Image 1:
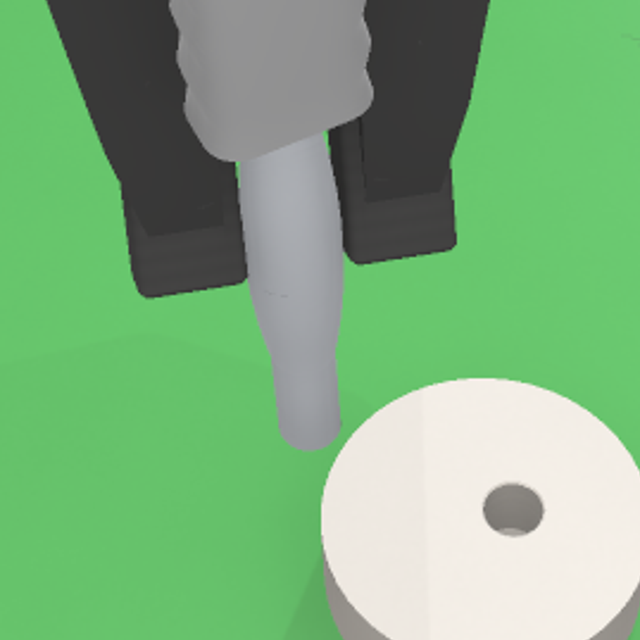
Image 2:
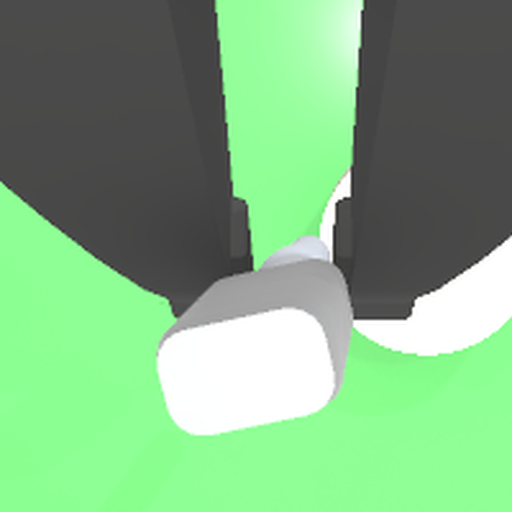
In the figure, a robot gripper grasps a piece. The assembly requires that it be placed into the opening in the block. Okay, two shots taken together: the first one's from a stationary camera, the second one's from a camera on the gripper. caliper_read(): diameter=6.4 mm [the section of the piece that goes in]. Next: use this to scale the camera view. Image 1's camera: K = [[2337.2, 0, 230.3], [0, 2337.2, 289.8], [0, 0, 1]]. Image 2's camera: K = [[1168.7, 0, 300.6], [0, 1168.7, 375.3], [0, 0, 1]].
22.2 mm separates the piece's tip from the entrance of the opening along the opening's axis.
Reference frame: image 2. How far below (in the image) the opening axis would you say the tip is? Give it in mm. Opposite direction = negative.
-2

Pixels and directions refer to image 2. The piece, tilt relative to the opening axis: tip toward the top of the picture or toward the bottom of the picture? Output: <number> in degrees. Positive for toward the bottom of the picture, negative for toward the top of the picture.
+4

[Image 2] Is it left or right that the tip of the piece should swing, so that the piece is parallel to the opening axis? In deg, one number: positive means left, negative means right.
0

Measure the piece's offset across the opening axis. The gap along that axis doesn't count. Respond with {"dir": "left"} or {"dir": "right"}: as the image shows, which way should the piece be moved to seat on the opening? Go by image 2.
{"dir": "right"}
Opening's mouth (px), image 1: [513, 509]
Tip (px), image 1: [310, 426]
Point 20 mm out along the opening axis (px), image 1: [519, 414]
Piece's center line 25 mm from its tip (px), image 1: [295, 276]
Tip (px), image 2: [309, 256]
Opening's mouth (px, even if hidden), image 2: [447, 247]
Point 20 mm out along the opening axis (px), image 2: [454, 271]
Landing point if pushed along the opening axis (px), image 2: [317, 231]
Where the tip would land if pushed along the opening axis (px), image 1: [317, 530]

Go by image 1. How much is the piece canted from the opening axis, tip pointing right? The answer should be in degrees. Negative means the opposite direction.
+1
